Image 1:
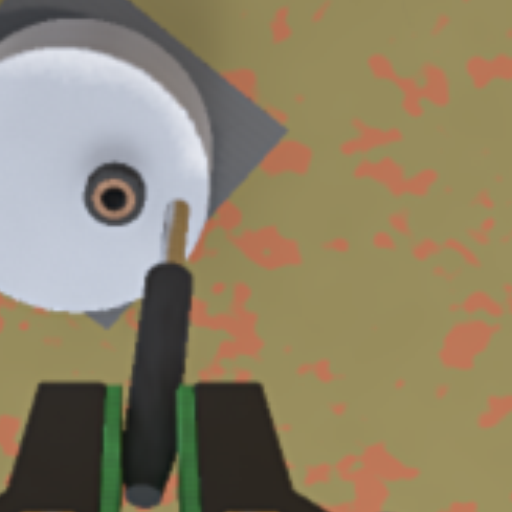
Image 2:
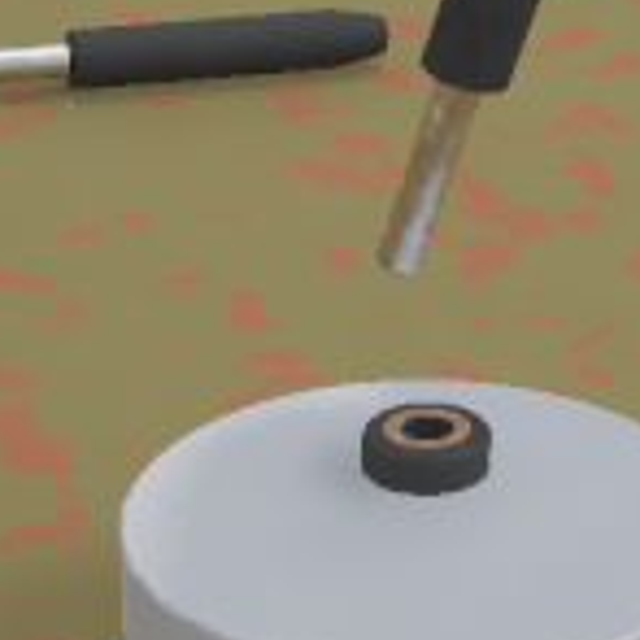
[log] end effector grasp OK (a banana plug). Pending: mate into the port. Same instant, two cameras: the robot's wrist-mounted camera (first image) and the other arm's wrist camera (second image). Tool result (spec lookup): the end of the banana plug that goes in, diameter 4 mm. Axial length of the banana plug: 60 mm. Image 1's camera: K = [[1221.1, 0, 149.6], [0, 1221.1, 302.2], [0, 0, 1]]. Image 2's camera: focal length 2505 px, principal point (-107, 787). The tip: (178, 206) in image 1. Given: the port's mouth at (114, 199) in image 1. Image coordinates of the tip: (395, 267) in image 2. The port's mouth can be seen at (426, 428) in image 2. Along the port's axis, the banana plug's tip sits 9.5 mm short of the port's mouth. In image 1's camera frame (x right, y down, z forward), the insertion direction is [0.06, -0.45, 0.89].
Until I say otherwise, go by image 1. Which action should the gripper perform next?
Swing the banana plug's back end 16.7° toward the viewer, pivoting on its tip. Move the banana plug 10.9 mm to the left and 4.7 mm away from the viewer. Then push it straight in.

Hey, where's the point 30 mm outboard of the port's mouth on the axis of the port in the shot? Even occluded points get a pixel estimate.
(95, 273)

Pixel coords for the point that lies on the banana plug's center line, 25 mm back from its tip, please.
(165, 311)

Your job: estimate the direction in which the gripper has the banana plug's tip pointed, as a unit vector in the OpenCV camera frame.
[0.09, -0.69, 0.72]

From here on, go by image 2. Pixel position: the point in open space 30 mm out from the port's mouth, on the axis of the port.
(438, 83)

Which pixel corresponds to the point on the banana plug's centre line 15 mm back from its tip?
(452, 107)

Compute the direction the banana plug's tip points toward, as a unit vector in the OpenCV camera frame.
[-0.19, 0.76, 0.63]

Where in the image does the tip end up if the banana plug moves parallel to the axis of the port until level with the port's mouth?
(392, 368)

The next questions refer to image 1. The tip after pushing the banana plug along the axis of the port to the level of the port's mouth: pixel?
(180, 185)

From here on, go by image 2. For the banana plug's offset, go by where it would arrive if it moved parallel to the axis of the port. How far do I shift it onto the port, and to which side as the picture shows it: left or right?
3.0 mm to the right
